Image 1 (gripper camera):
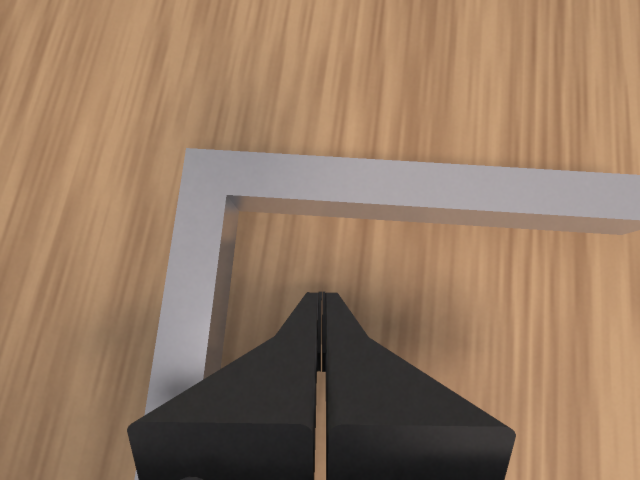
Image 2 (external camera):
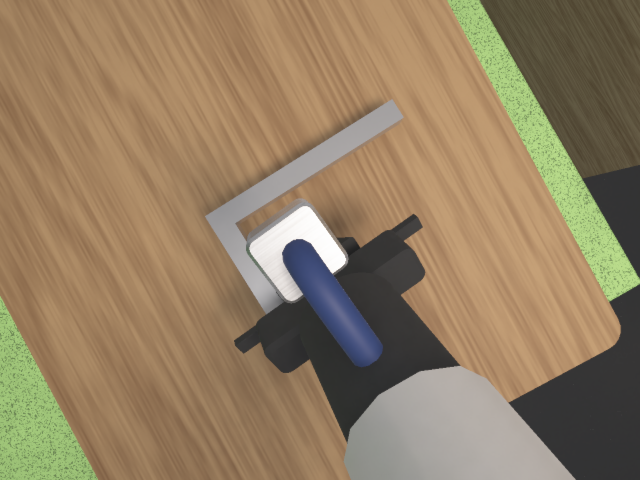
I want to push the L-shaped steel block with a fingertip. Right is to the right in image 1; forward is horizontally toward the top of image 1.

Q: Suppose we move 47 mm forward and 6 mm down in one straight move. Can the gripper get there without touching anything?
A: No.

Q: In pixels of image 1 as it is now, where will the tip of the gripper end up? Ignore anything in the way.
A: (321, 167)

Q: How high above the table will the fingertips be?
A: 5 mm
